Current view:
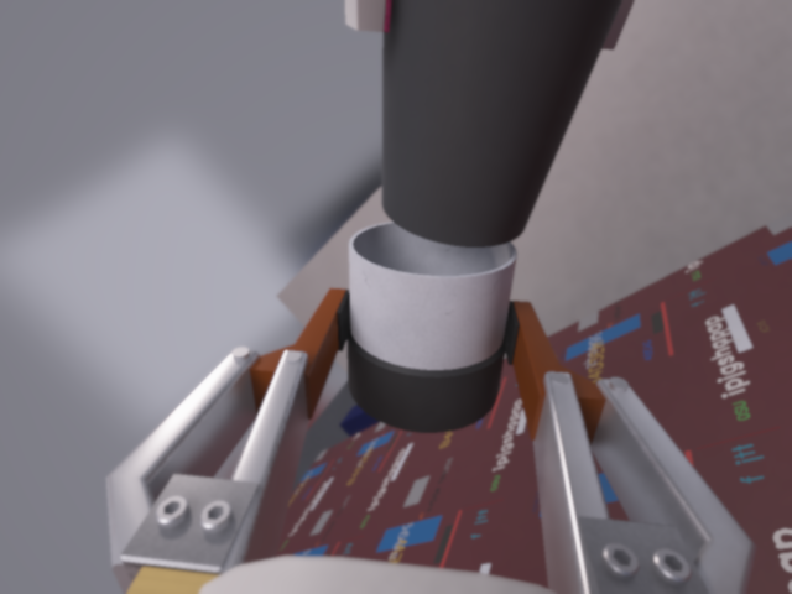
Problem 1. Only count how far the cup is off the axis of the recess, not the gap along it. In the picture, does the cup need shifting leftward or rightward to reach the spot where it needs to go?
It needs shifting leftward.

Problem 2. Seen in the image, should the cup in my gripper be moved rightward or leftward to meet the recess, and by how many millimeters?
Leftward, 7 mm

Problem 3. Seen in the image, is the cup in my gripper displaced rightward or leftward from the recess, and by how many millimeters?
Rightward, 7 mm

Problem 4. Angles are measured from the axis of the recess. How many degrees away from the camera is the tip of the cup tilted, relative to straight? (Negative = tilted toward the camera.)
10°

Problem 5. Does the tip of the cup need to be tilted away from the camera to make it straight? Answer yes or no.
no

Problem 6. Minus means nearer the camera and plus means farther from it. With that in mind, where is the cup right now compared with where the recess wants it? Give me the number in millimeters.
+3 mm

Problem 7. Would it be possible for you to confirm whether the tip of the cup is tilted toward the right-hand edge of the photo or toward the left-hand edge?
It is tilted toward the left-hand edge.
